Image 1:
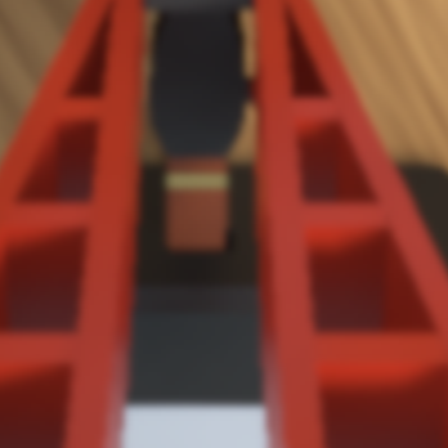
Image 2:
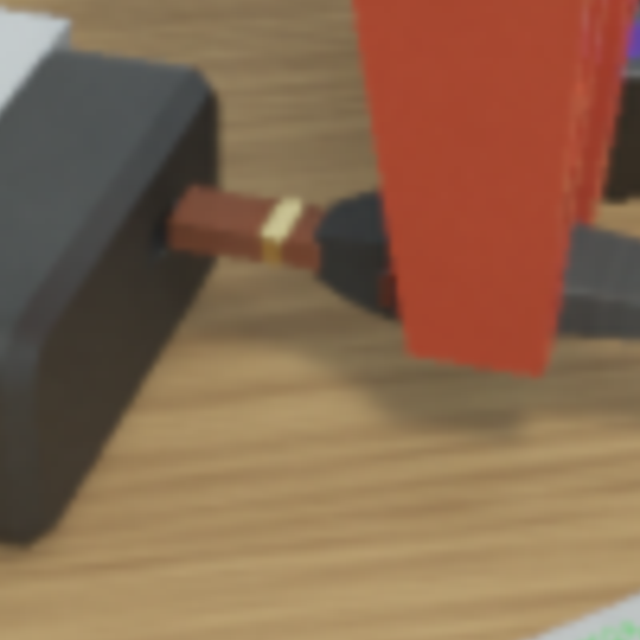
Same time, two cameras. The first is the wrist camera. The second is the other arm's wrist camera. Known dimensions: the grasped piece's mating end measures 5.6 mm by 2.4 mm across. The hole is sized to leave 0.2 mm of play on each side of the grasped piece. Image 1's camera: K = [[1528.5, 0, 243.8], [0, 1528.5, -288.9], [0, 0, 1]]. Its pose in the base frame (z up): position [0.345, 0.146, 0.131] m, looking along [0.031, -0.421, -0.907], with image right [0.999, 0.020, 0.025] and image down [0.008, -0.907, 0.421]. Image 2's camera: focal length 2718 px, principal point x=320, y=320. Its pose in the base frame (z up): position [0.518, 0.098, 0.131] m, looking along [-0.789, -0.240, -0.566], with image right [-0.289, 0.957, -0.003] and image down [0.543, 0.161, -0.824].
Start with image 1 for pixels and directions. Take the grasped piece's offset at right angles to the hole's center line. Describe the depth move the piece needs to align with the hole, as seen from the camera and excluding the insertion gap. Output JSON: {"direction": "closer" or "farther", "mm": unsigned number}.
{"direction": "farther", "mm": 1.4}
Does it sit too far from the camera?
No.
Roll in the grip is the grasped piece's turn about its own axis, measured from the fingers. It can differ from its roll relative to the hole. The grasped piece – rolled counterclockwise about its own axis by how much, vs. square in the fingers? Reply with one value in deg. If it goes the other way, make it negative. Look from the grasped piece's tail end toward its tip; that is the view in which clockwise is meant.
0
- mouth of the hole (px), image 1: x=203, y=239
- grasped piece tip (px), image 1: x=196, y=239
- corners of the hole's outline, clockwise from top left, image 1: x=173, y=228, x=232, y=228, x=233, y=249, x=173, y=249
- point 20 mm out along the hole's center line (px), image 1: x=205, y=79
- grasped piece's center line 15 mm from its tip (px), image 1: x=197, y=120
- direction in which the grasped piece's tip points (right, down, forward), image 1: [-0.02, 0.91, 0.42]
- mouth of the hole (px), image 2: x=163, y=232
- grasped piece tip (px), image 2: x=180, y=216
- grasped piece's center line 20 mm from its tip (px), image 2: x=422, y=255
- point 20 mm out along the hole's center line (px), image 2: x=404, y=271
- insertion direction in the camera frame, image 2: [-0.96, -0.16, 0.24]
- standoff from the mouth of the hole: 1.3 mm
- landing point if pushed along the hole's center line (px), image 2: x=165, y=214
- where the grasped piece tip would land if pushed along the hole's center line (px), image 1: x=196, y=249
